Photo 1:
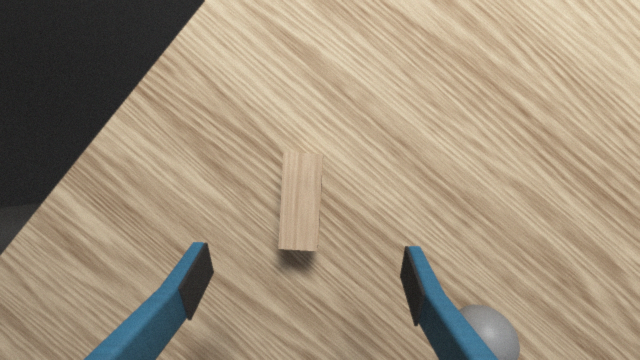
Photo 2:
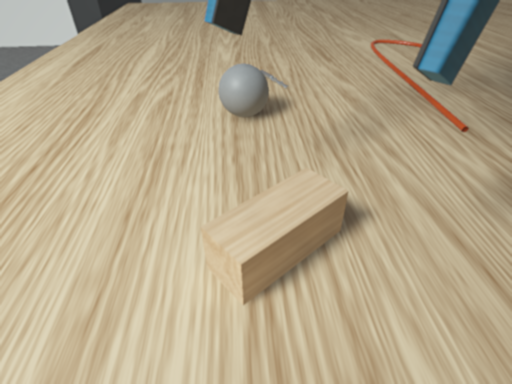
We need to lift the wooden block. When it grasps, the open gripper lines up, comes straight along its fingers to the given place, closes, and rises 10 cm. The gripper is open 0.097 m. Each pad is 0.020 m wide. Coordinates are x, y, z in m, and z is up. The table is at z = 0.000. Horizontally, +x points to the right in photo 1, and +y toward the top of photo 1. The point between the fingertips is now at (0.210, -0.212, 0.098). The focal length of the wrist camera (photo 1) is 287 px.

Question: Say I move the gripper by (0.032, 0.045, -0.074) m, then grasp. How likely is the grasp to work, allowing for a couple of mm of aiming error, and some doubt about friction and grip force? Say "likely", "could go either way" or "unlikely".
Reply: unlikely
